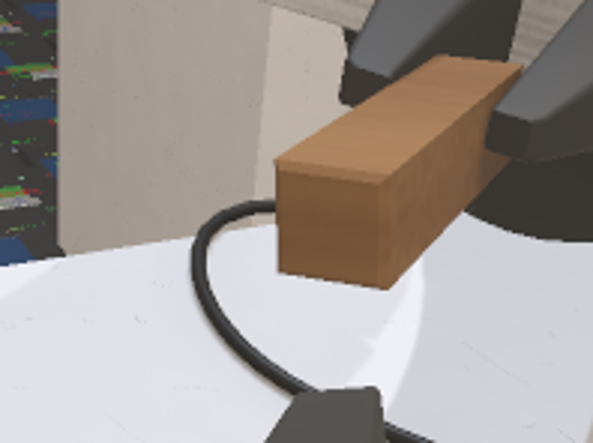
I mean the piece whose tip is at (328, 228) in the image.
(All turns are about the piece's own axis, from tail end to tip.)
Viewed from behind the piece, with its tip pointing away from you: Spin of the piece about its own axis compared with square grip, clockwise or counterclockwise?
Clockwise
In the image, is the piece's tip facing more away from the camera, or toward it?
Toward
